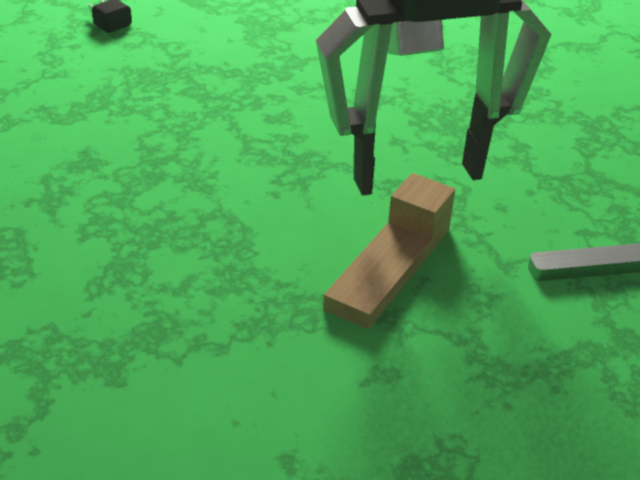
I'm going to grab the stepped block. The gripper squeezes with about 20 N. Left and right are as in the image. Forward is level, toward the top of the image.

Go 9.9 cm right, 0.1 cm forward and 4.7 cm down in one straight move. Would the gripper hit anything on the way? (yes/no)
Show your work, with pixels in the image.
Path of the gripper's tip: (418, 178) to (552, 236)
Height above the table: 4.2 cm to -0.5 cm
After 1.6 cm, a finger hits the stepped block at (390, 196).
Answer: yes
